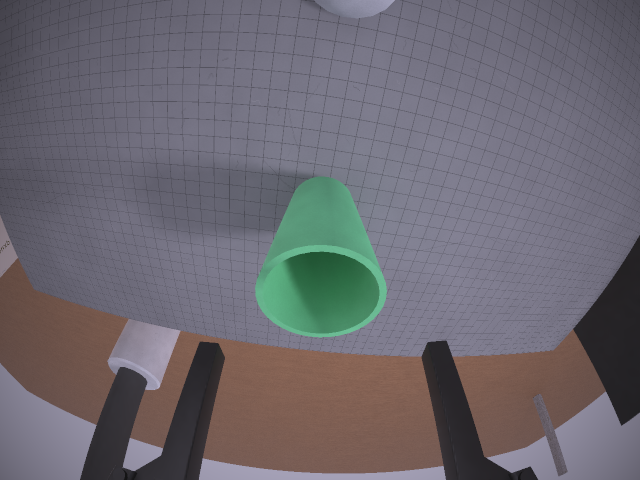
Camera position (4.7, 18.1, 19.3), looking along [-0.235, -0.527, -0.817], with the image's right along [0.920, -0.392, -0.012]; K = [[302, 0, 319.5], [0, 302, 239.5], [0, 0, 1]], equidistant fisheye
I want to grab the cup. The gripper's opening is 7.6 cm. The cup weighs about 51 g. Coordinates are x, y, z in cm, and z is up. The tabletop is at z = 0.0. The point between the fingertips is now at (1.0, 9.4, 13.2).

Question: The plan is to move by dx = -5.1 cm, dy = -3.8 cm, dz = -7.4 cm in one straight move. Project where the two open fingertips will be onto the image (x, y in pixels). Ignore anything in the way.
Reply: (221, 303) and (332, 305)

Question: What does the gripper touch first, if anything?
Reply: The cup
